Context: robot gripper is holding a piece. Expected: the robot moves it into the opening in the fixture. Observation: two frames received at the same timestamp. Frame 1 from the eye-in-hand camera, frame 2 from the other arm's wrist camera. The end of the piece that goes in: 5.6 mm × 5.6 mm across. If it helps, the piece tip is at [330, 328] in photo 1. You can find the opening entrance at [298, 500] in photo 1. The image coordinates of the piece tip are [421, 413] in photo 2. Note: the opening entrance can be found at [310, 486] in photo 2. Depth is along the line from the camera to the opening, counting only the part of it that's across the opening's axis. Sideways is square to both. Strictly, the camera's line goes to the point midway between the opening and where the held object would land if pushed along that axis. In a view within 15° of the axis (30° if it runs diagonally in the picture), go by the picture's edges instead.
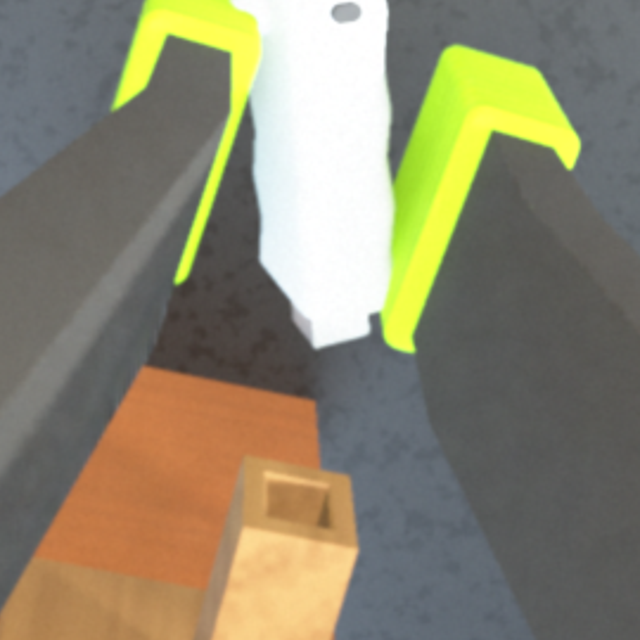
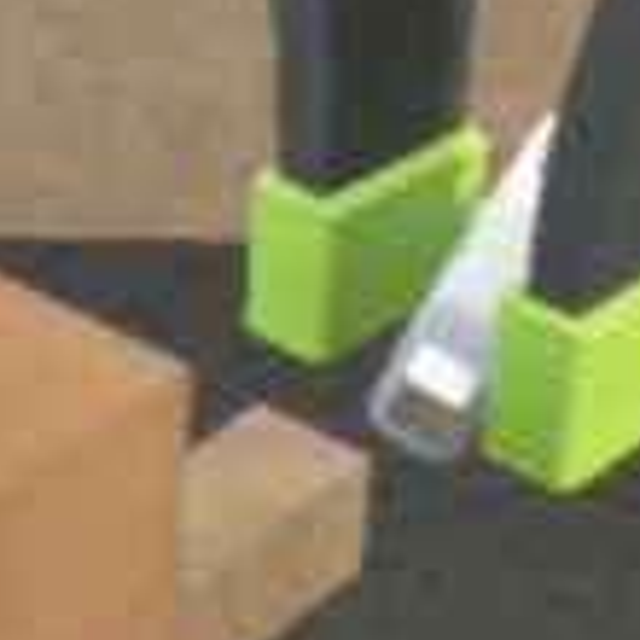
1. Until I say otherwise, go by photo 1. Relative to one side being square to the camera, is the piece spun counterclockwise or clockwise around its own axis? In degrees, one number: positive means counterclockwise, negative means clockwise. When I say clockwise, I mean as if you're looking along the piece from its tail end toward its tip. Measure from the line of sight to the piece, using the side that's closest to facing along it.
21
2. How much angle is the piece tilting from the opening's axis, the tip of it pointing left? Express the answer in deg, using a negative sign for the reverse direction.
-17
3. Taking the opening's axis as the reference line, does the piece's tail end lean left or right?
Left
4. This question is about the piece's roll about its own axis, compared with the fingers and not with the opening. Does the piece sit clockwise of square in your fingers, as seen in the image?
No
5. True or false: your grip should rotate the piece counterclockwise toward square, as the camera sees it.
False
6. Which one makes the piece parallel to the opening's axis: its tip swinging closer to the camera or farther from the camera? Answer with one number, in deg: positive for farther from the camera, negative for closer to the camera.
-4
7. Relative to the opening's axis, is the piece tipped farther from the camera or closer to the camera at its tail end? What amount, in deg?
Closer, 4°
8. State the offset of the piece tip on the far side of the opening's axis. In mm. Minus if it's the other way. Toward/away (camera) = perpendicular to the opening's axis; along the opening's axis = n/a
2
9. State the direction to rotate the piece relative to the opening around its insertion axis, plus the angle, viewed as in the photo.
clockwise, 20°
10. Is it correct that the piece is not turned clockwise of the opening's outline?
Yes
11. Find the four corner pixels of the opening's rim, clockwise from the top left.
[267, 474], [328, 486], [331, 527], [267, 515]
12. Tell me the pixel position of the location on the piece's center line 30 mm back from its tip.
[313, 37]
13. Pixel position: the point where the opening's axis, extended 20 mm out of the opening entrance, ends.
[349, 325]
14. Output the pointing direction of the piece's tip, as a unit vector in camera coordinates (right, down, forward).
[0.06, 0.96, 0.27]
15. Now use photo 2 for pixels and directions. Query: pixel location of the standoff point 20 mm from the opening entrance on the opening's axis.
[447, 387]
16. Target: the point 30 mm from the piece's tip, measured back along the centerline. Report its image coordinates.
[513, 257]
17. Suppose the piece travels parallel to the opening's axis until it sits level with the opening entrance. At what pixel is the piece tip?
[296, 504]
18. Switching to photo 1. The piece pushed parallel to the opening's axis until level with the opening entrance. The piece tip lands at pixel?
[286, 483]
